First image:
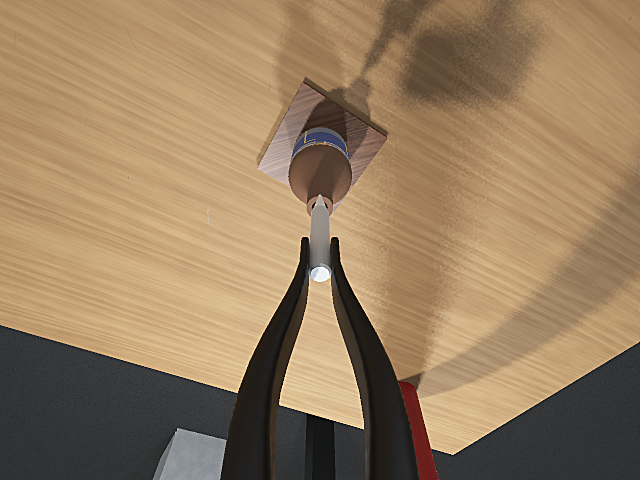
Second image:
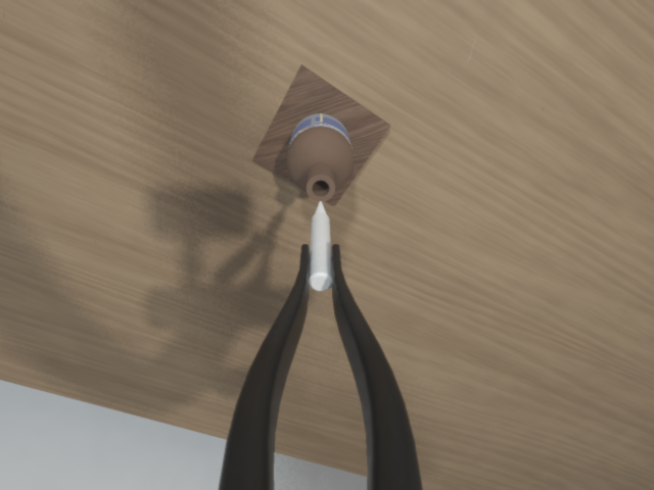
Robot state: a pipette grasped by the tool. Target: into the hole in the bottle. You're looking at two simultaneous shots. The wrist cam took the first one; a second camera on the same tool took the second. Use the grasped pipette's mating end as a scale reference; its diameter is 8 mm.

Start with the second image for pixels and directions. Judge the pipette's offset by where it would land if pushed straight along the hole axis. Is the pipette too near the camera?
No
